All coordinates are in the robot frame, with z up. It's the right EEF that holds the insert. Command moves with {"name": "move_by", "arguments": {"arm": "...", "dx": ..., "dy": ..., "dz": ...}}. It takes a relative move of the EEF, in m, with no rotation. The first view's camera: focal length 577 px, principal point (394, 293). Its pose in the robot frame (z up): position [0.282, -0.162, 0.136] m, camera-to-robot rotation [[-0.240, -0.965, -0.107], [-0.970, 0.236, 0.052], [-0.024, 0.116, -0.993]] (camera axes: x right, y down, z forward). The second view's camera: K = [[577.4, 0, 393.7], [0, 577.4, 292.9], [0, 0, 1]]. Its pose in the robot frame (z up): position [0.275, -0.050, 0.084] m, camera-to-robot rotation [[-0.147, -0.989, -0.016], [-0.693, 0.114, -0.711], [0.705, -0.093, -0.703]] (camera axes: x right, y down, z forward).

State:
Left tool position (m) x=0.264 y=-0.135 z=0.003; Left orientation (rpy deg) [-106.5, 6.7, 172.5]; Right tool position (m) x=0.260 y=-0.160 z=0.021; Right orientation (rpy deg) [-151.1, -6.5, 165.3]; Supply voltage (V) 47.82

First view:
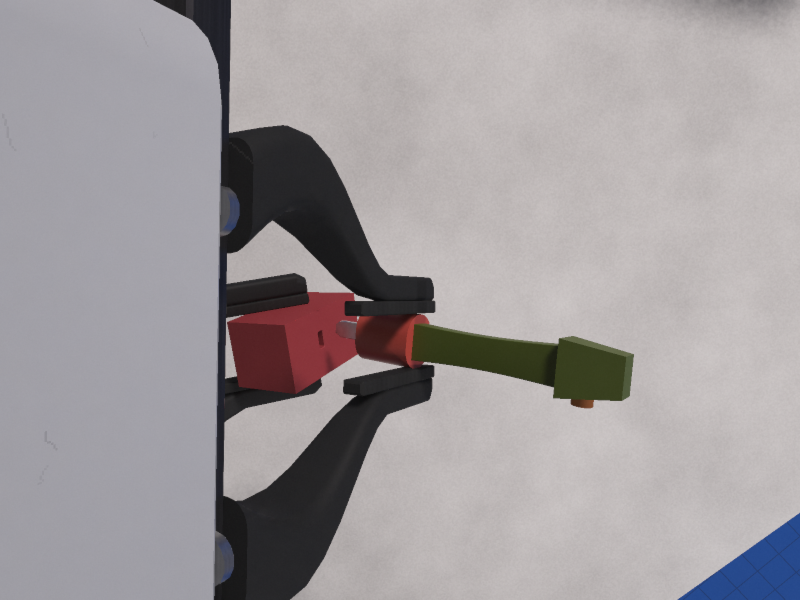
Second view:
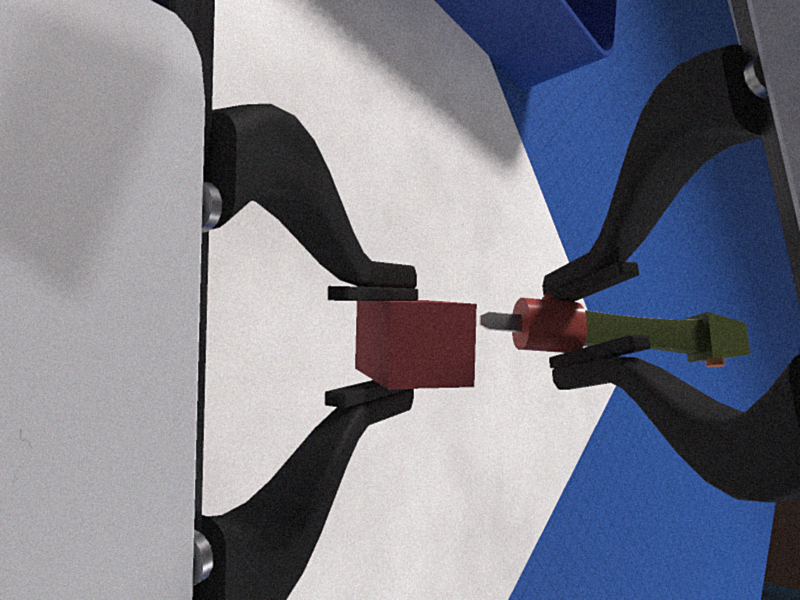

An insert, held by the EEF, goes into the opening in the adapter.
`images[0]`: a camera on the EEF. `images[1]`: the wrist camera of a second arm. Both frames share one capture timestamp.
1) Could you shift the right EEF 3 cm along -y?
{"name": "move_by", "arguments": {"arm": "right", "dx": 0.000, "dy": -0.030, "dz": 0.000}}
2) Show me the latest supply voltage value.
47.82 V
